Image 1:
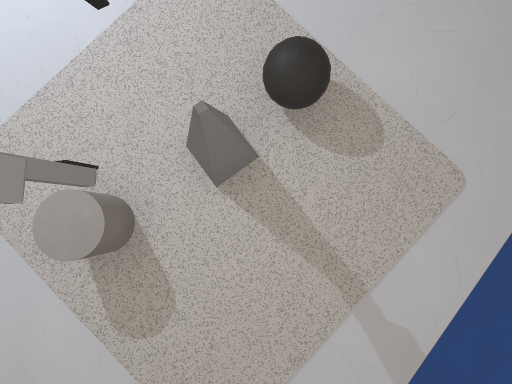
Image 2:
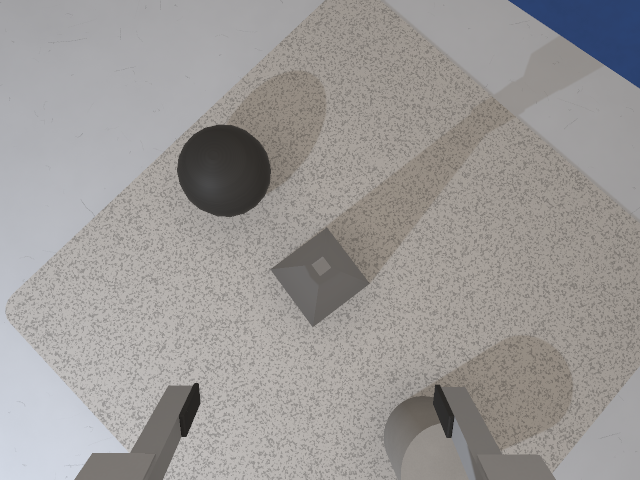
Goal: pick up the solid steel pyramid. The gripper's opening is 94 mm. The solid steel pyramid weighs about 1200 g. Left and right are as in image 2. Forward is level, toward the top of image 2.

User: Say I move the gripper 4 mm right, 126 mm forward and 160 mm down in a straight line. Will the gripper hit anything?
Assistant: Yes.
